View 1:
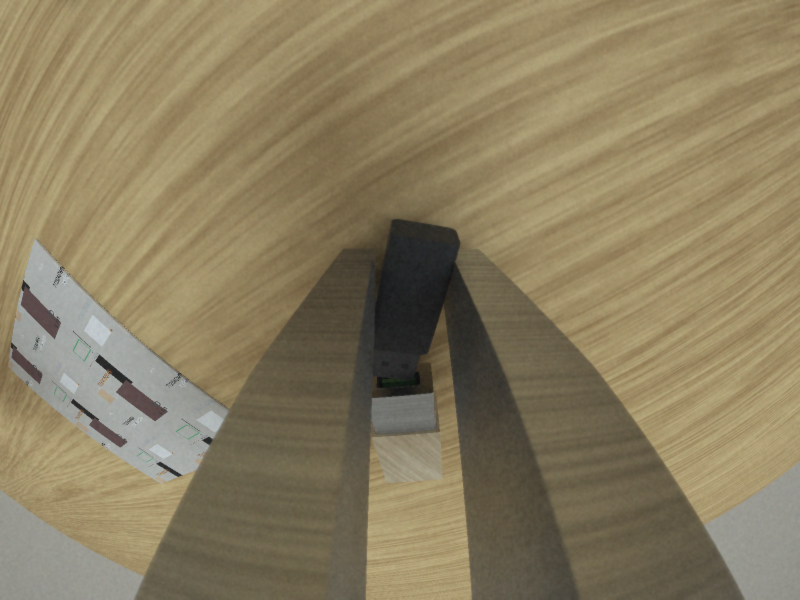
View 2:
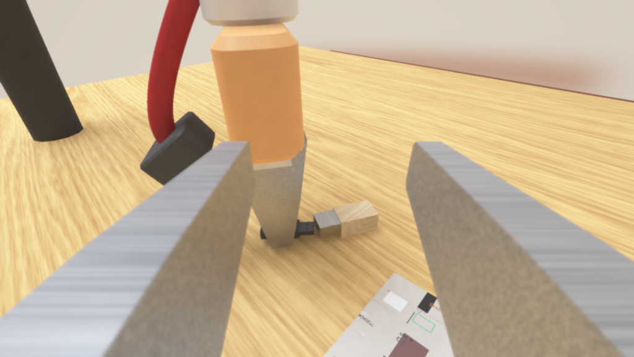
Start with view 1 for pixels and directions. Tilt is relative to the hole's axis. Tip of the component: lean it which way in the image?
Right

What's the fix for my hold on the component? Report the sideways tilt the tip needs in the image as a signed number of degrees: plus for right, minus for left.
17°

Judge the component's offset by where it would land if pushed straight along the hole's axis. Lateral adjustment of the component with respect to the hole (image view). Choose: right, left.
Right

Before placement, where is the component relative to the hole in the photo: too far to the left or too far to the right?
It's too far to the left.

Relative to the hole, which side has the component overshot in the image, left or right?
Left
